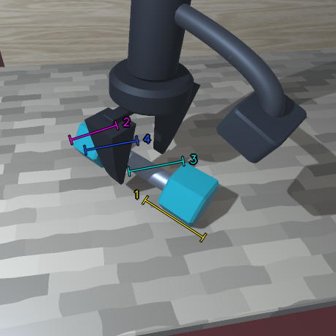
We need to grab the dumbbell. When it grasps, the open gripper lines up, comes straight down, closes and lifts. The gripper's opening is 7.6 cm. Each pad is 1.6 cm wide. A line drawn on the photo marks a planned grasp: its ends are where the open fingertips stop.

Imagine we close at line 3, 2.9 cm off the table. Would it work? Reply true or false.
false
